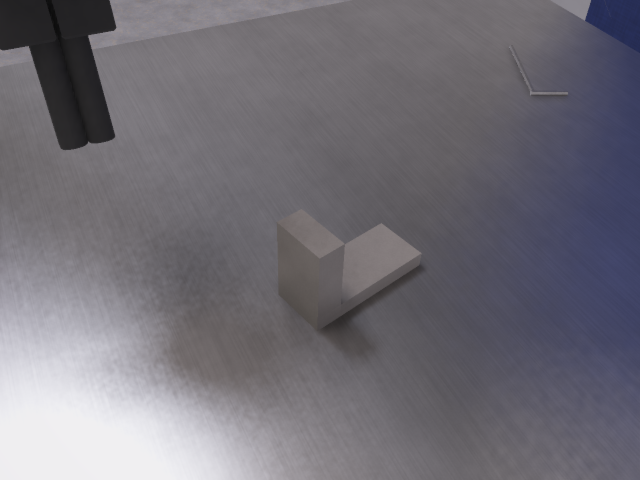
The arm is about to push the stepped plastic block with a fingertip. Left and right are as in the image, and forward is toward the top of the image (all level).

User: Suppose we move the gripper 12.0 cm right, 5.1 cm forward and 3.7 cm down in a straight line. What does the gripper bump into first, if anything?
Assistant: Nothing
